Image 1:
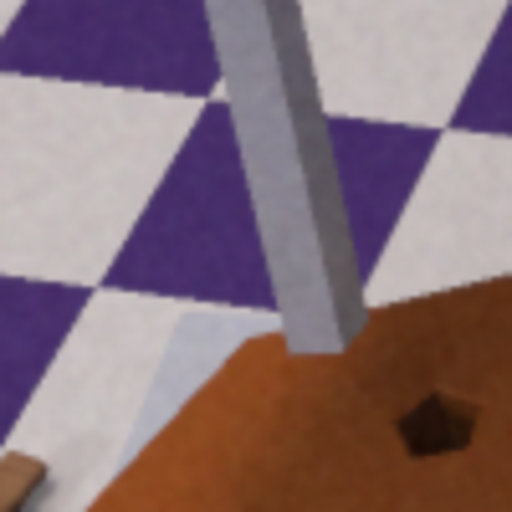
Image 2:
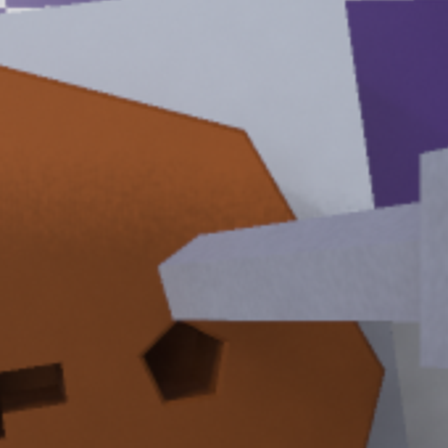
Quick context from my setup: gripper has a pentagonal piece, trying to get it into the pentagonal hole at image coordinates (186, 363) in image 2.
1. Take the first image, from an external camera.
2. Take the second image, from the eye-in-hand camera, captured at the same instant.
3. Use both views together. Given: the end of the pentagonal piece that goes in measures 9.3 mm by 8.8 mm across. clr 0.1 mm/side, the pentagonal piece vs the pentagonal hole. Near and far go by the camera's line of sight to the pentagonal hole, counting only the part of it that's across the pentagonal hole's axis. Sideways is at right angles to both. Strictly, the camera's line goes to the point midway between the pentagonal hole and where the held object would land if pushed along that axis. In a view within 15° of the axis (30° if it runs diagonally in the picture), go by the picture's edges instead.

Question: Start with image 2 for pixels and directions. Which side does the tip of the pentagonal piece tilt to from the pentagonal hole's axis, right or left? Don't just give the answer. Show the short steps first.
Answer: Tip at (196, 282)
30 mm back along its center line: (331, 273)
If it were straight, that would be at (255, 294)
The difference has a component of 77.6 px right
At about 11.73 px/mm, that's 77.6 / 11.73 = 6.6 mm
Its rear end leans asin(6.6 / 30) = 13° that way, so its tip points left
=> Left

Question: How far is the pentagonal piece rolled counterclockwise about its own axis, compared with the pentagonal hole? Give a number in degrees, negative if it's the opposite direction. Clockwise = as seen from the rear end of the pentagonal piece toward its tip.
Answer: -10

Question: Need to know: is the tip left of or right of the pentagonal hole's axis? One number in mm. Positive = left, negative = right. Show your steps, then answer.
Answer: Tip at (196, 282), pentagonal hole at (186, 363)
Gap along the axis ≈ 13.7 mm
Pushed straight in, it lands at (177, 278)
Its miss has a component of 8.6 px left
Scale that way ≈ 8.55 px/mm
Offset = 8.6 / 8.55 = 1.0 mm
=> +1.0

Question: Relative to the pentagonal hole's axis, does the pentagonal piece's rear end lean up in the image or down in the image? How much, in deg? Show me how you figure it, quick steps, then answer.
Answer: Tip at (196, 282)
30 mm back along its center line: (331, 273)
If it were straight, that would be at (255, 294)
The difference has a component of 20.3 px up in the image
At about 12.03 px/mm, that's 20.3 / 12.03 = 1.7 mm
Its rear end leans asin(1.7 / 30) = 3° that way, so its tip points down in the image
=> Up, 3°

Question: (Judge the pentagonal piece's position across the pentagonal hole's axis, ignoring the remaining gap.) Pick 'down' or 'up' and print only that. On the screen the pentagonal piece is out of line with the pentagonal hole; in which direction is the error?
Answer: up

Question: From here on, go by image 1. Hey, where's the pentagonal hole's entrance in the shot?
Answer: (438, 421)

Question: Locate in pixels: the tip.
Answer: (324, 335)

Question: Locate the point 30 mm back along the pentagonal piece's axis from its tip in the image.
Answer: (270, 101)

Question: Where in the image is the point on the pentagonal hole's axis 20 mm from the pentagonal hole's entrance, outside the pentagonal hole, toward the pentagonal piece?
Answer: (400, 305)

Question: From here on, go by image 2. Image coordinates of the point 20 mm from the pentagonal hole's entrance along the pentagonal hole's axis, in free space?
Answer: (216, 381)

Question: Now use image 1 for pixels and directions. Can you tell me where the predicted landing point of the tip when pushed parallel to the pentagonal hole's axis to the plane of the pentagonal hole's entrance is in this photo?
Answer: (353, 414)

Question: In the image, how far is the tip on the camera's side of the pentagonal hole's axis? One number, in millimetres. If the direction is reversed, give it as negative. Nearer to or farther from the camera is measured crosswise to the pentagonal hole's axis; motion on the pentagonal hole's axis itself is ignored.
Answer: -5.2

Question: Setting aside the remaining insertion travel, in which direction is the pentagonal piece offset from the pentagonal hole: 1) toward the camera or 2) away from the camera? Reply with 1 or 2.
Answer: 2
